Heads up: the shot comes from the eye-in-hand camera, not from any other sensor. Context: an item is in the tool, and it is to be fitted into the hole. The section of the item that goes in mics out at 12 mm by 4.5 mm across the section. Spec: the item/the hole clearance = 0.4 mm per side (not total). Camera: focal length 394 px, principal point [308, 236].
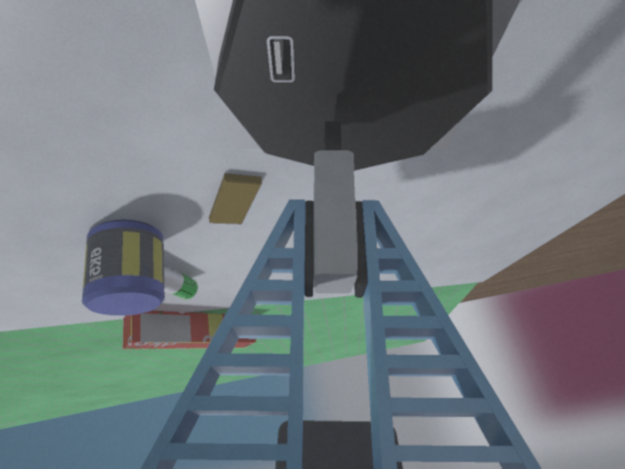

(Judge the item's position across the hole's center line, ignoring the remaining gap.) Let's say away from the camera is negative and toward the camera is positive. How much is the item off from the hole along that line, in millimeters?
-19.9 mm

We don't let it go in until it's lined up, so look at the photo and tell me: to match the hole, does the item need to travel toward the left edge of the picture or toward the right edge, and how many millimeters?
Toward the left edge, 14.1 mm

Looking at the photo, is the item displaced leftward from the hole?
No

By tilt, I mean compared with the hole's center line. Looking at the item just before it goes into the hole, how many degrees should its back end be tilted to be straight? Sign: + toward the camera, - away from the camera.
+3°
